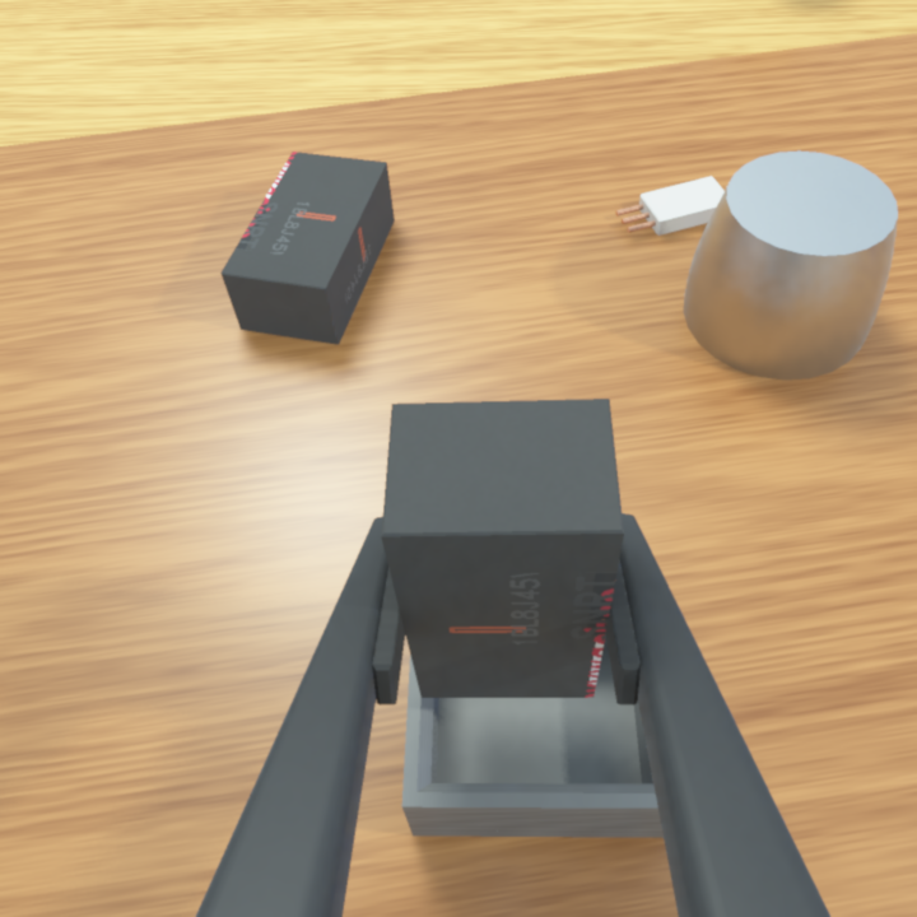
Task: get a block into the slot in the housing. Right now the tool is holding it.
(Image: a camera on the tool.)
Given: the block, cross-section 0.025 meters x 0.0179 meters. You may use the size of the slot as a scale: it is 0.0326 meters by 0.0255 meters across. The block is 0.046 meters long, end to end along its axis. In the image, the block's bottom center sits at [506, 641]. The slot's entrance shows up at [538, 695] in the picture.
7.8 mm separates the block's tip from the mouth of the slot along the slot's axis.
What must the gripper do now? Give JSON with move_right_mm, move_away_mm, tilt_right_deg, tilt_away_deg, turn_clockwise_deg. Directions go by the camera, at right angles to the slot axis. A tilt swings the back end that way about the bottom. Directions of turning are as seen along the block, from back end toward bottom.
{"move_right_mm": 5.1, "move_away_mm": -5.2, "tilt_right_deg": 0, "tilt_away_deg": 0, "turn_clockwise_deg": 0}
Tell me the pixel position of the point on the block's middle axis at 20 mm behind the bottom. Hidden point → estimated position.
[504, 578]
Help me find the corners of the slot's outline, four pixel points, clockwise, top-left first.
[435, 620], [636, 619], [654, 780], [429, 779]
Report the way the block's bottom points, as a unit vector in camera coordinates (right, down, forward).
[0.06, 0.59, 0.81]
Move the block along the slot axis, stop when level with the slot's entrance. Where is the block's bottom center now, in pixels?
[506, 661]
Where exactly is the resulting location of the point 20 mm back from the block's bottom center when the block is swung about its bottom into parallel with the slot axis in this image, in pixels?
[505, 577]
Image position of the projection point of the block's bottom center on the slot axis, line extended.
[539, 675]
